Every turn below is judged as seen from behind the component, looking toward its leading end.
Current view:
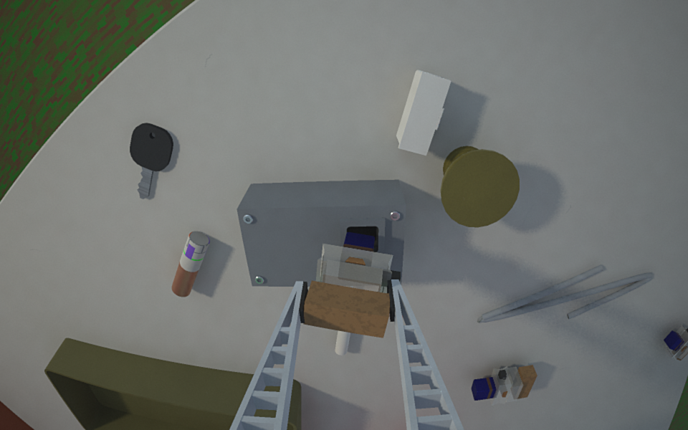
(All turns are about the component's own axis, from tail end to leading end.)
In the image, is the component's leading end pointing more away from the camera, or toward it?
away

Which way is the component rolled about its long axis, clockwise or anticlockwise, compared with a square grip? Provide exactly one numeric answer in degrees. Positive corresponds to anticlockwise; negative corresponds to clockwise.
-8
